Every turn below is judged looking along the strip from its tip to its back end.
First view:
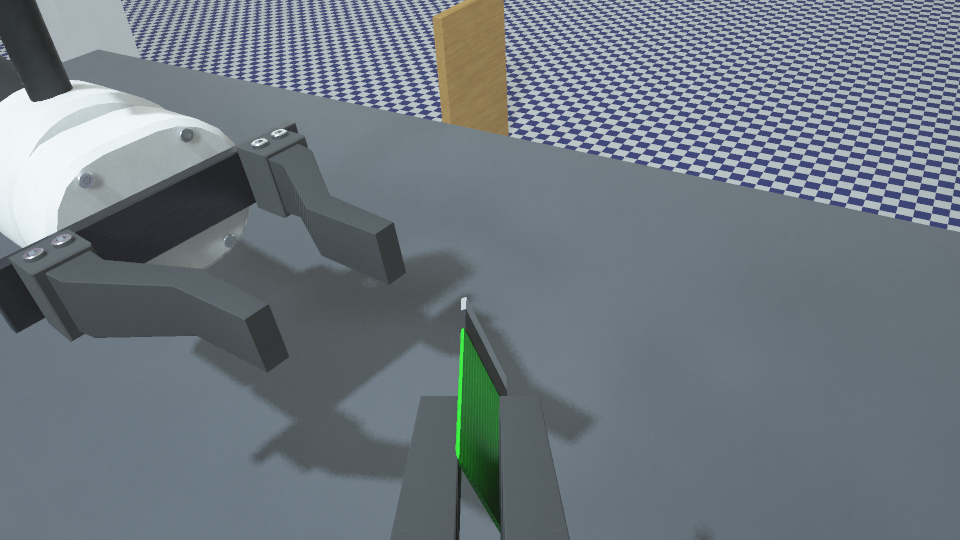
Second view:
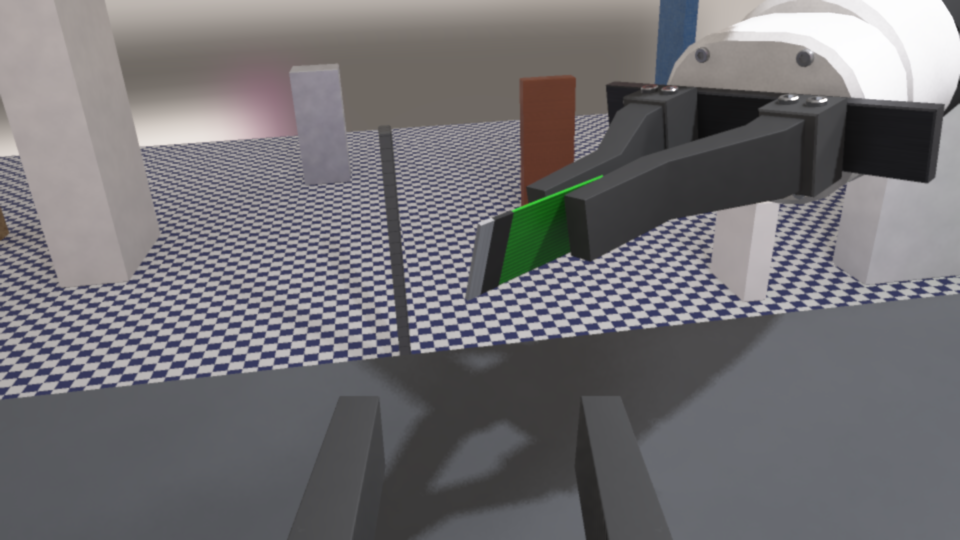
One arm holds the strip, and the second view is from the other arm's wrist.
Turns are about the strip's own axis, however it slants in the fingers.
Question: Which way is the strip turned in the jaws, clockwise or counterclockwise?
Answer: Clockwise

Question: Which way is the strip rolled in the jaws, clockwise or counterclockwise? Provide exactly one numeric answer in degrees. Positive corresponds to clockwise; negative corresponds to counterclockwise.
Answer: 22
